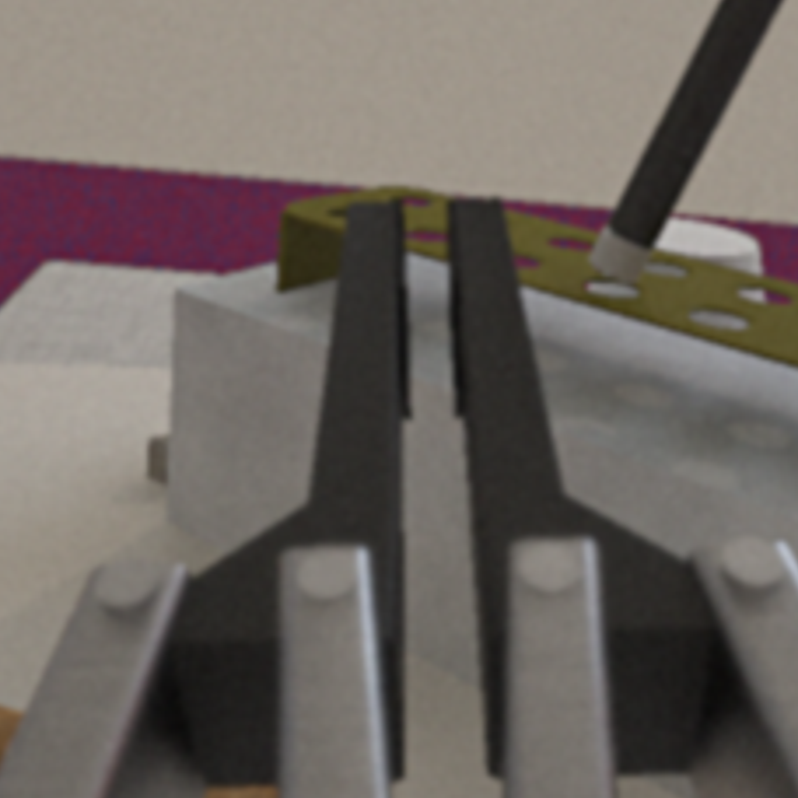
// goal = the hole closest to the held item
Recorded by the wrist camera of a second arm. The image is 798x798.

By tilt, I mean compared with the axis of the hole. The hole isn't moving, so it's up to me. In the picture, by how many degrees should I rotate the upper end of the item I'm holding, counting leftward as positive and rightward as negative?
18°

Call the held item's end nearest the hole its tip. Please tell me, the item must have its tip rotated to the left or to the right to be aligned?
To the right.

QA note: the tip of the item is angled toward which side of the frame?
Left
